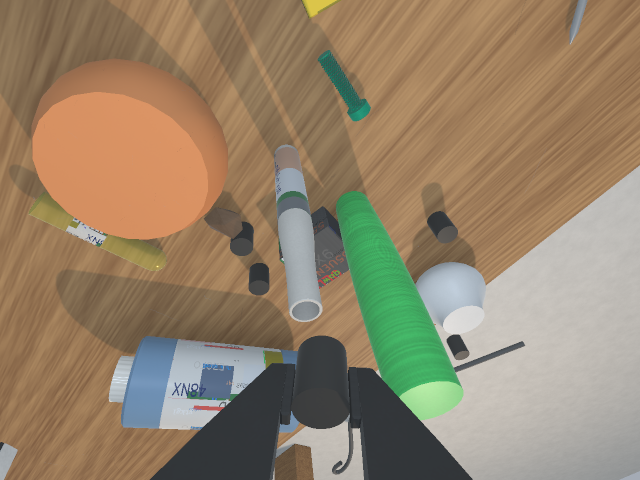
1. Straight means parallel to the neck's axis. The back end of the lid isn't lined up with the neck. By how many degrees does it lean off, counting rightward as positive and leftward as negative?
-7°

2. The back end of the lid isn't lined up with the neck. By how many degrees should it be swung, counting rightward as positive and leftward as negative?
+7°

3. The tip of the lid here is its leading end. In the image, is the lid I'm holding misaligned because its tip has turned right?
Yes

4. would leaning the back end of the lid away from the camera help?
yes

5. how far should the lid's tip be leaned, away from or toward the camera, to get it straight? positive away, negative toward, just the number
-13°

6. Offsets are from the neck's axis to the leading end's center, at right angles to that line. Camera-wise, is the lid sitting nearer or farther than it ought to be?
farther

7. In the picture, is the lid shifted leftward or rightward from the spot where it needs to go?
It's shifted rightward.
